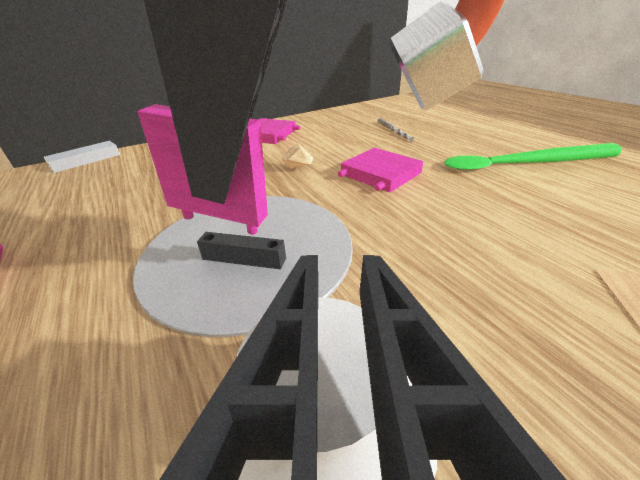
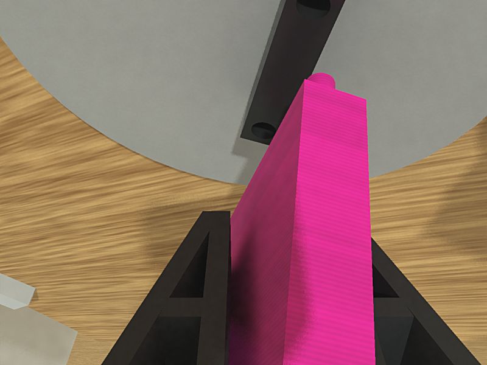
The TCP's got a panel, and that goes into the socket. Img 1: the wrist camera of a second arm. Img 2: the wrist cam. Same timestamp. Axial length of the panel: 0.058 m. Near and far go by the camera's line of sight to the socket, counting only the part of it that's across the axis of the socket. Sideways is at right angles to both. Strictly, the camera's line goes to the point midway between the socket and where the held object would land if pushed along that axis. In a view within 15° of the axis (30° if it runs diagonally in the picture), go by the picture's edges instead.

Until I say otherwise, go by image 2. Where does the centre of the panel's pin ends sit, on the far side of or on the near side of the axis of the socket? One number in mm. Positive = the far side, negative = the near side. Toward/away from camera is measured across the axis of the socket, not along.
+7.9

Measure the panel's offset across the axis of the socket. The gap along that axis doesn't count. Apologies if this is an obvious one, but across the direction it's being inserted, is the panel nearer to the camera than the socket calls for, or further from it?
further

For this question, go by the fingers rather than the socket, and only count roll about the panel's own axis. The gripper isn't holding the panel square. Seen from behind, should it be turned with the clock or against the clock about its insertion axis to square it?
It should be turned against the clock.

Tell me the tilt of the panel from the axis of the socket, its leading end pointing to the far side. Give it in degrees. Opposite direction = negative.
+4.7

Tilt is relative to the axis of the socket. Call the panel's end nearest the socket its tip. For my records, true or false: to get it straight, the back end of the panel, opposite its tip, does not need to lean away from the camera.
False

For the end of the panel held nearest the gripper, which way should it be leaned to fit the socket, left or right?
left

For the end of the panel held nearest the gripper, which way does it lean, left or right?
right

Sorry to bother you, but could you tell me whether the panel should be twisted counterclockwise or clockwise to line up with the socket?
Counterclockwise

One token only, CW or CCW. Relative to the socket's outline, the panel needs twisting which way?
CCW

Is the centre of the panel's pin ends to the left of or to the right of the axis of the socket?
Right

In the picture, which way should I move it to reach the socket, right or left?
left
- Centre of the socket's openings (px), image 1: (240, 240)
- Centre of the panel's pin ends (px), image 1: (220, 224)
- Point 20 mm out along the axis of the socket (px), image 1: (232, 210)
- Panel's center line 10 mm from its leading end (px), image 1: (216, 209)
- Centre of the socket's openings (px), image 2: (284, 77)
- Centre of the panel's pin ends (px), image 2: (283, 146)
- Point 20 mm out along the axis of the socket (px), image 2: (271, 150)
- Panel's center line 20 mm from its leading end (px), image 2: (275, 223)
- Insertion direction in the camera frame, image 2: [0.17, -0.82, 0.54]
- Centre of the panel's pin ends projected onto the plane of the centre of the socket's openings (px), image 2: (290, 103)
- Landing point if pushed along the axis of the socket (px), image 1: (225, 243)

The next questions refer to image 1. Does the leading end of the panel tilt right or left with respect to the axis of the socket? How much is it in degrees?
3.2° left

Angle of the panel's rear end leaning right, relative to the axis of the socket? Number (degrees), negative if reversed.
+3.2
